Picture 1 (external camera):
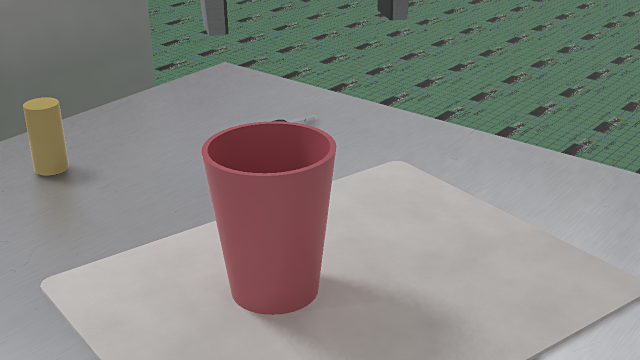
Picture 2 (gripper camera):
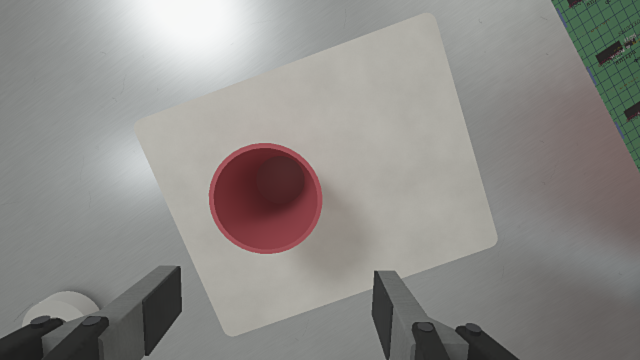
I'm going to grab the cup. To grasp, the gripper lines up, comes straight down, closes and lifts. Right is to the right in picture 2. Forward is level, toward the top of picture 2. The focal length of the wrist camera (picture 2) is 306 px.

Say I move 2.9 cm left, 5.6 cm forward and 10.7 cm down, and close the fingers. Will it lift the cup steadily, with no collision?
No

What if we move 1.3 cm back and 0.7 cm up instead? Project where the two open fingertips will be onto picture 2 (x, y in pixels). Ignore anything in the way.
(177, 324) and (374, 327)

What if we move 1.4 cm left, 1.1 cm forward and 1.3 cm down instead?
(164, 255) and (341, 259)

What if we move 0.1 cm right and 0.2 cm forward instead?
(182, 285) and (373, 289)

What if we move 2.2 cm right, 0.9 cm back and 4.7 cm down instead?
(250, 263) and (393, 267)
